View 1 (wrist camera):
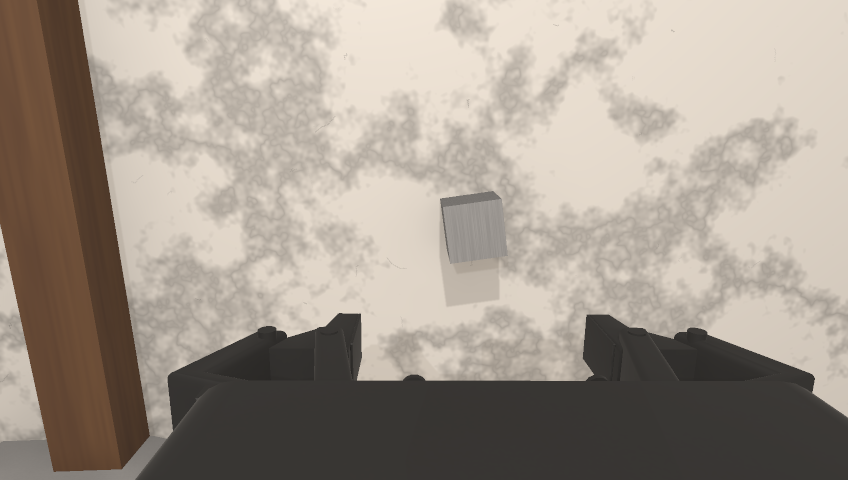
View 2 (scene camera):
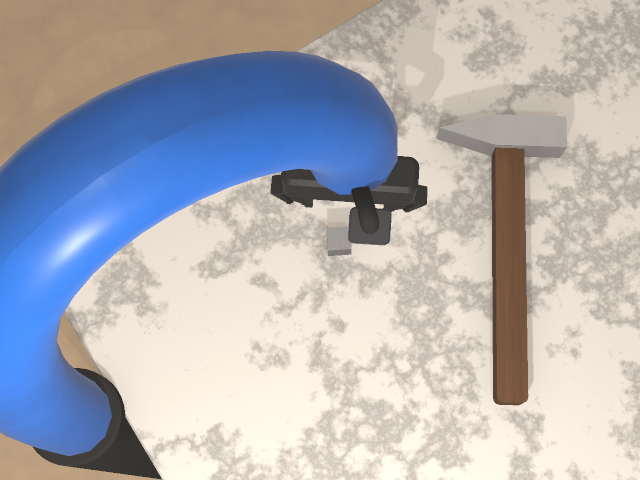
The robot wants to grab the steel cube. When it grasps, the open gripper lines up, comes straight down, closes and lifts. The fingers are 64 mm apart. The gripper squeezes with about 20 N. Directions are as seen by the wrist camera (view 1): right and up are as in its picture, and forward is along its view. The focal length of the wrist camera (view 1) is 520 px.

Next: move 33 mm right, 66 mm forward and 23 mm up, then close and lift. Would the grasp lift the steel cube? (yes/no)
no

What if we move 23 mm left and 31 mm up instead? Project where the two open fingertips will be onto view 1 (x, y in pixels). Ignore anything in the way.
(282, 225) and (506, 227)

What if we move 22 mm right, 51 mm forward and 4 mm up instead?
(434, 300) and (600, 301)

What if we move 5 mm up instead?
(361, 317) and (584, 318)
